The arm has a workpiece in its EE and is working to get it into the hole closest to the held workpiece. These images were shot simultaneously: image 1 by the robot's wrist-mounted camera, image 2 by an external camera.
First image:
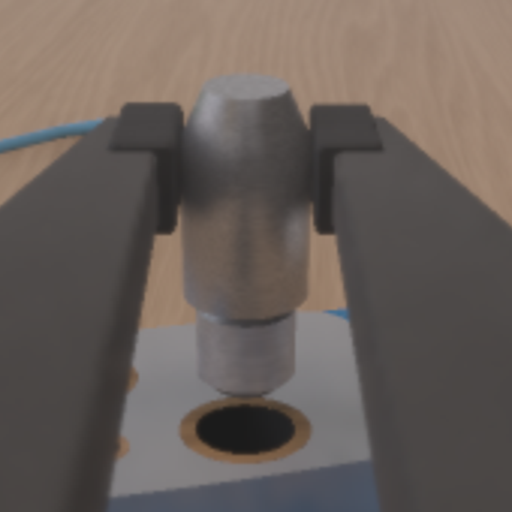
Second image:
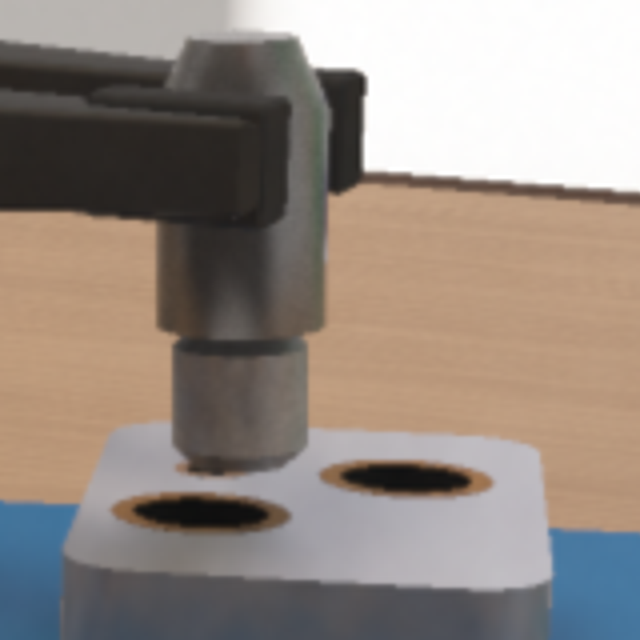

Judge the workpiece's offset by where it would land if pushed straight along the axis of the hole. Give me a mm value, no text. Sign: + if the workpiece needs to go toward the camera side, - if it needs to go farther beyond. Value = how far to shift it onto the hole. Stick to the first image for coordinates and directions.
3.8
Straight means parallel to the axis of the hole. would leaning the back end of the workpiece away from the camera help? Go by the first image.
yes
